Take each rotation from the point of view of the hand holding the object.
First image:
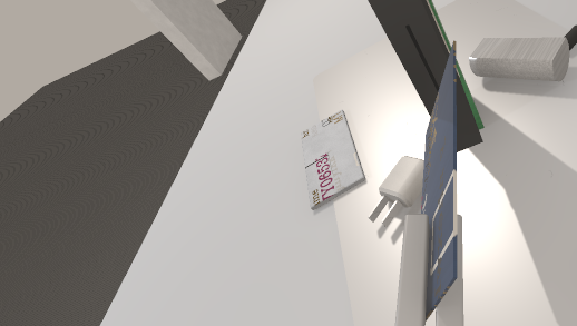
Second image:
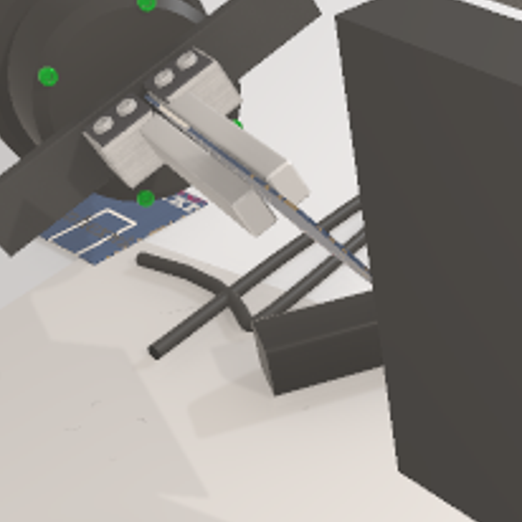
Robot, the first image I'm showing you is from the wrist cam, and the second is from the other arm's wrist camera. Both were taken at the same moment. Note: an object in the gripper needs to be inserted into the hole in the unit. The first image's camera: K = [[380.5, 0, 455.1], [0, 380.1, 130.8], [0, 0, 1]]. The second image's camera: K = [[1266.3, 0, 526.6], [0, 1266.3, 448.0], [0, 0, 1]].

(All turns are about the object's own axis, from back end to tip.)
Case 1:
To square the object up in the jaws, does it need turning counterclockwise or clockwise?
counterclockwise
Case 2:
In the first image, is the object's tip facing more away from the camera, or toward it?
away
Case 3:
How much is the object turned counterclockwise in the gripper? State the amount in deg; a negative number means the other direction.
-13.0
